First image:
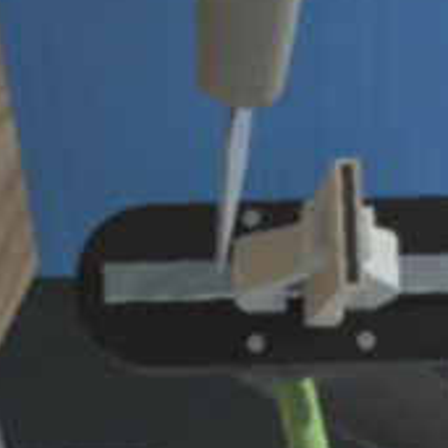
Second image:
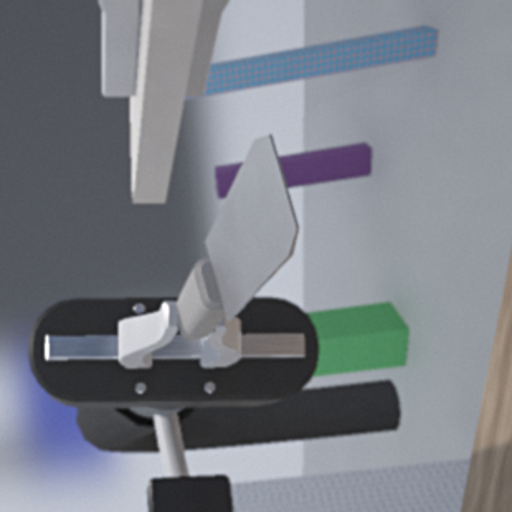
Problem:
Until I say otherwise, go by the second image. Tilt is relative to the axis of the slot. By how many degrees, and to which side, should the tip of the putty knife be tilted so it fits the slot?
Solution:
2.2° to the left
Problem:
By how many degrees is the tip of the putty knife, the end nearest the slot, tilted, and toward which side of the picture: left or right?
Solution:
2.2° to the right
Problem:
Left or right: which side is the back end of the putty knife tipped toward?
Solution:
Left
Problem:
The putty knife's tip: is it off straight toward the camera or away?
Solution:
Toward, by 7.5°.
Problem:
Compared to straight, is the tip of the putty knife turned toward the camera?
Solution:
Yes
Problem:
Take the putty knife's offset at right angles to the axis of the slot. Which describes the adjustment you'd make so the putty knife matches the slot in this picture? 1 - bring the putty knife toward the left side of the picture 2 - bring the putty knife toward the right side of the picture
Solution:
1
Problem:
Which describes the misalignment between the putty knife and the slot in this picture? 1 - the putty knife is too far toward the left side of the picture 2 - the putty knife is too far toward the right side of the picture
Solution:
2
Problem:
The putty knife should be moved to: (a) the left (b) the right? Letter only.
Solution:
a
